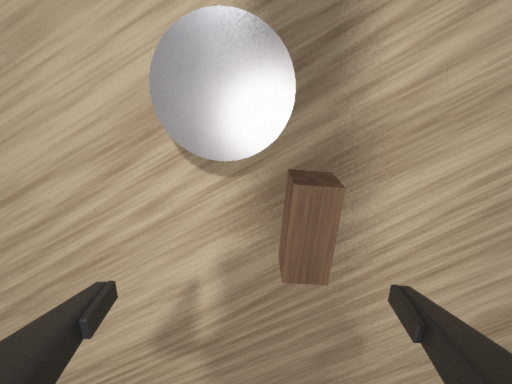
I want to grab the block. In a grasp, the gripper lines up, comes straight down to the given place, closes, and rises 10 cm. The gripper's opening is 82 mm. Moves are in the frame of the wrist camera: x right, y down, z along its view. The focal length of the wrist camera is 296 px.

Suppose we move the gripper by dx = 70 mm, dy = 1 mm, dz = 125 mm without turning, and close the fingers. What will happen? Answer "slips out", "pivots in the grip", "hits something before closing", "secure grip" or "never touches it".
hits something before closing

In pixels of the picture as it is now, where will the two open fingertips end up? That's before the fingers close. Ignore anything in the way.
[294, 232] and [407, 234]

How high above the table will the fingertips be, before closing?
25 mm

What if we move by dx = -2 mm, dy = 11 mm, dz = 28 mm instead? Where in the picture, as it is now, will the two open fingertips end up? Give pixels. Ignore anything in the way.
[144, 294] and [351, 297]

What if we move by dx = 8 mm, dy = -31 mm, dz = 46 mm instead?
[182, 187] and [361, 190]

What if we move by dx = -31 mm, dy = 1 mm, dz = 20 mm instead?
[59, 274] and [281, 277]

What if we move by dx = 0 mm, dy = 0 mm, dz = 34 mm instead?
[156, 262] and [353, 264]
